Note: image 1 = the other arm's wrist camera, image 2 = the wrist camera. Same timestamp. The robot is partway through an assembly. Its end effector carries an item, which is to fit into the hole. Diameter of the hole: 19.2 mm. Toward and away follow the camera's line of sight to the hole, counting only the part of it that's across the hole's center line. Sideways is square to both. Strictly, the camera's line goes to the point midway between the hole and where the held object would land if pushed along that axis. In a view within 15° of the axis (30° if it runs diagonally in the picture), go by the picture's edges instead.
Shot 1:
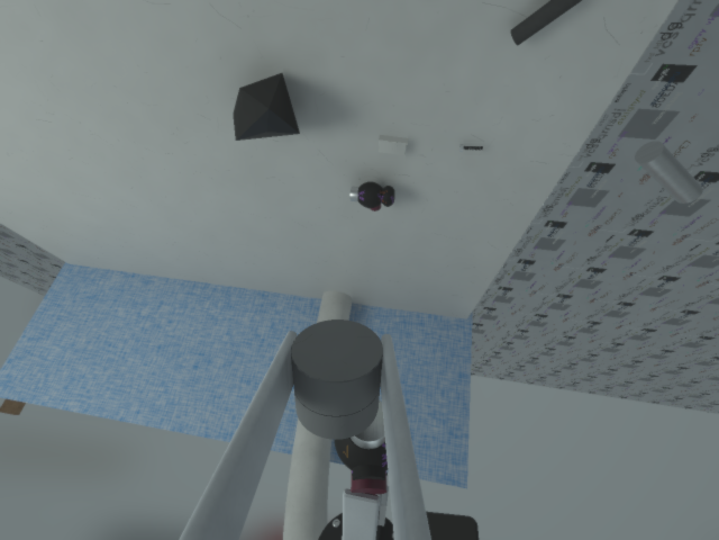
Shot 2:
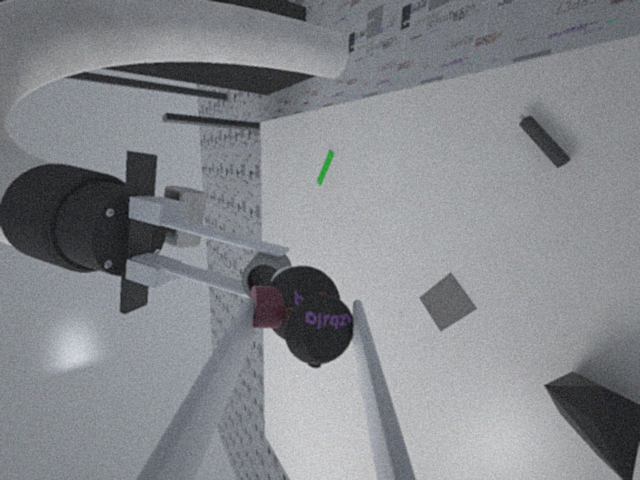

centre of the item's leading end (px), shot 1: (368, 418)
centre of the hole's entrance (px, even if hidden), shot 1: (337, 402)
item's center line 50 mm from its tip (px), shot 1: (368, 450)
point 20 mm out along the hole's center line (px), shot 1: (337, 441)
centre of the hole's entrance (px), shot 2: (264, 281)
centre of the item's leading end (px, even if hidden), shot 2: (288, 283)
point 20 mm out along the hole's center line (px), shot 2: (257, 295)
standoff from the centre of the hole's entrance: 26.2 mm
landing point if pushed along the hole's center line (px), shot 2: (293, 267)
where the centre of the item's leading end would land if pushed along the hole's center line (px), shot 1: (372, 371)
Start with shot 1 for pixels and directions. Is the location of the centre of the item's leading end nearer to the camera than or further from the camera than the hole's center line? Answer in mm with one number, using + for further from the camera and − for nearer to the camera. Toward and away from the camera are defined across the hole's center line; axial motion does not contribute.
14.6
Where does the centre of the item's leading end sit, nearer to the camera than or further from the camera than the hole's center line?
further
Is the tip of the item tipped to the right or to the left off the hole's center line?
left
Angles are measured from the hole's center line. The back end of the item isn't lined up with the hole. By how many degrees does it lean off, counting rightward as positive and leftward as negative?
+2°
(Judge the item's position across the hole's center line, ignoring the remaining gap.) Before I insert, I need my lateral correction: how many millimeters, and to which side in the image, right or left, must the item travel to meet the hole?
11.5 mm, left
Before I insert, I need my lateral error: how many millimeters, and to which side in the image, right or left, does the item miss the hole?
11.5 mm, right
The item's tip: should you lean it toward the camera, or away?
away
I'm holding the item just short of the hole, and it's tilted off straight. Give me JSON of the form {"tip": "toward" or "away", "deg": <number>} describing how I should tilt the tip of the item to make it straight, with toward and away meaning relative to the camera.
{"tip": "away", "deg": 20}
